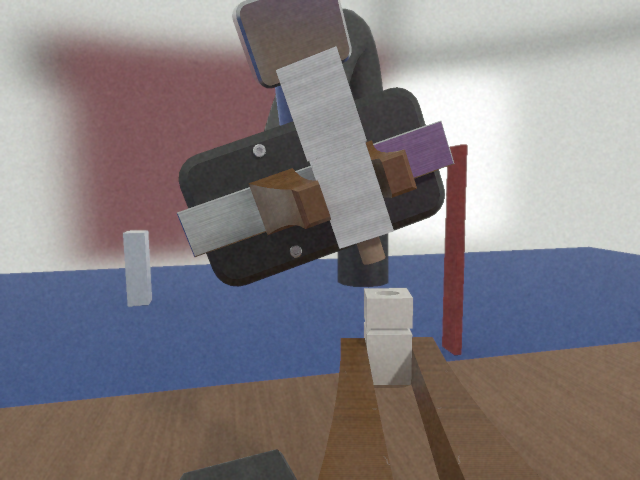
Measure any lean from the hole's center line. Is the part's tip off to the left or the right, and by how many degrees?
The right, 18.2°
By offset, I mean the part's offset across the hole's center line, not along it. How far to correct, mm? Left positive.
-3.3 mm
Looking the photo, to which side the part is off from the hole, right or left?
Left
